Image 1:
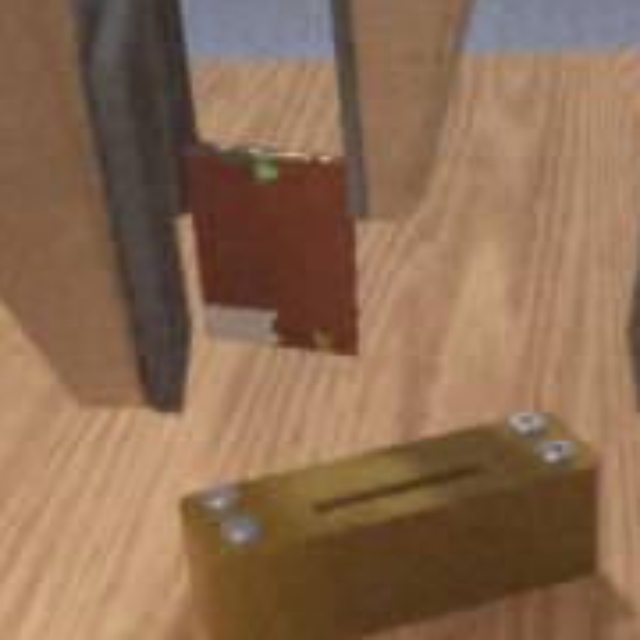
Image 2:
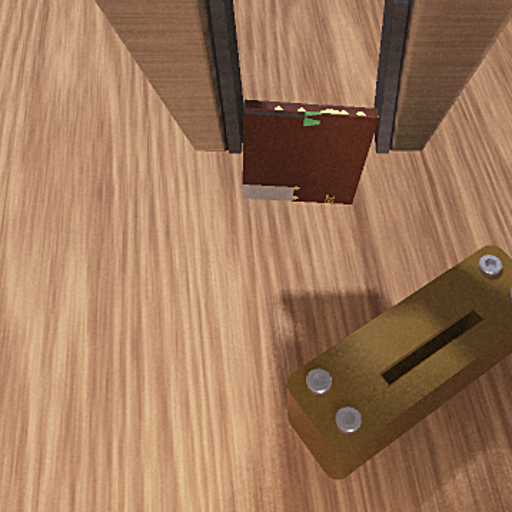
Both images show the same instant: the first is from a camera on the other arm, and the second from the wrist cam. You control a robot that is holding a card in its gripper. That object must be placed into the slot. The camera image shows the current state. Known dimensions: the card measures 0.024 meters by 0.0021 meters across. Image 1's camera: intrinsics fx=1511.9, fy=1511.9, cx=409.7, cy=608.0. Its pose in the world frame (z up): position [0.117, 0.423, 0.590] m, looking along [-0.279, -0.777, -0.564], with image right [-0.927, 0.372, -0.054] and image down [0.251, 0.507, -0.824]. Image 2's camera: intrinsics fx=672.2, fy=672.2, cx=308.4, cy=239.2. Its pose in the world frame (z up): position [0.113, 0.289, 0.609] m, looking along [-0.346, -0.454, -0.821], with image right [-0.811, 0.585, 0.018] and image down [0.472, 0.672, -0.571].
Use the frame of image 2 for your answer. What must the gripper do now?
Swing the card's back end 5.9° left and 7.7° to the far side, pivoting on its bottom. Roll it 35.8° counterclockwise, as seen from its back end. Shift the card 32.3 mm right and 28.2 mm to the near side. Then push it straight in.
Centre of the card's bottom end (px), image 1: [282, 344]
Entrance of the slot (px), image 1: [401, 486]
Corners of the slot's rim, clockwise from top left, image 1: [311, 503], [480, 461], [488, 470], [317, 512]
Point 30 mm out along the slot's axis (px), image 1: [387, 273]
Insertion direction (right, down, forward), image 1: [0.05, 0.82, 0.56]
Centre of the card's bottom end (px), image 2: [297, 197]
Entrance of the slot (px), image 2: [433, 345]
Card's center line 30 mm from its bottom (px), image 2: [311, 115]
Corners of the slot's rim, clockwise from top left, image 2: [381, 373], [474, 308], [483, 317], [389, 384]
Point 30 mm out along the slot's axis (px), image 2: [465, 261]
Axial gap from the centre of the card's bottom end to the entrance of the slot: 3.8 mm
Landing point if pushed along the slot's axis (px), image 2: [297, 208]
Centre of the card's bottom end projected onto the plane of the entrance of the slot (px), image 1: [285, 367]
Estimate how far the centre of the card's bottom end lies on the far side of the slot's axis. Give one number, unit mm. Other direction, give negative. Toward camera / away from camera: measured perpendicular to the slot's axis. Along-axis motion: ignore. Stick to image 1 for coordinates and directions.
40.2
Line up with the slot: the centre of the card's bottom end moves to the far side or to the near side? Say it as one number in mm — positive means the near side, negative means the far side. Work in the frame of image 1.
40.2
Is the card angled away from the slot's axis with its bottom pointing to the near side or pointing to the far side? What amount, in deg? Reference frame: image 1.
Far side, 9.5°
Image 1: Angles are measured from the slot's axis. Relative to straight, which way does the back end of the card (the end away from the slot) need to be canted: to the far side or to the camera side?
Far side
